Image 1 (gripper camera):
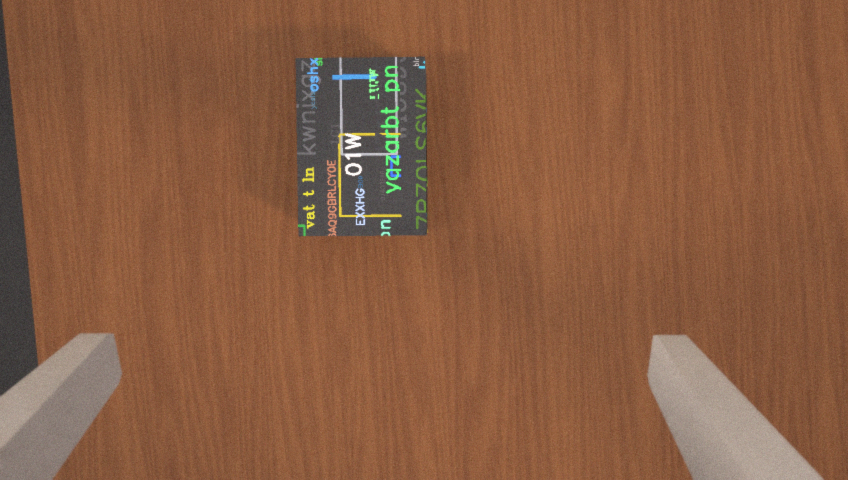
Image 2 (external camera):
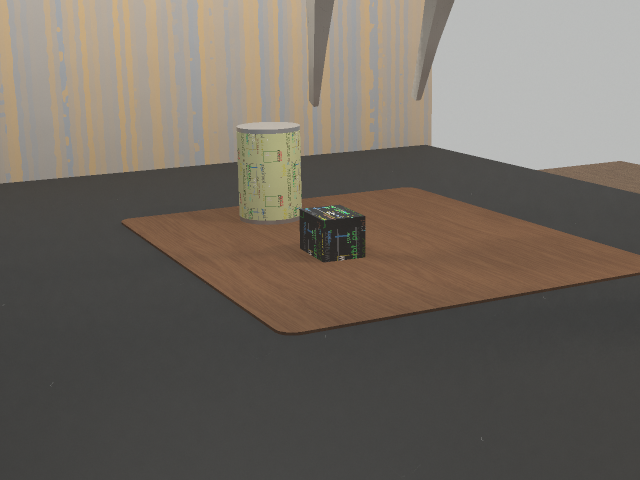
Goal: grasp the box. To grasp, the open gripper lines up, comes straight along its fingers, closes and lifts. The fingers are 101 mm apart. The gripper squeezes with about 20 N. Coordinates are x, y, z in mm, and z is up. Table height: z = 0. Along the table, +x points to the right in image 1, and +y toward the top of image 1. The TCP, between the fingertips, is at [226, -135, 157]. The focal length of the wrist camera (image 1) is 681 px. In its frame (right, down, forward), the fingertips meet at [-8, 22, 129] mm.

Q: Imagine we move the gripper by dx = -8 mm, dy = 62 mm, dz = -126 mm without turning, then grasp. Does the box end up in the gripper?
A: Yes
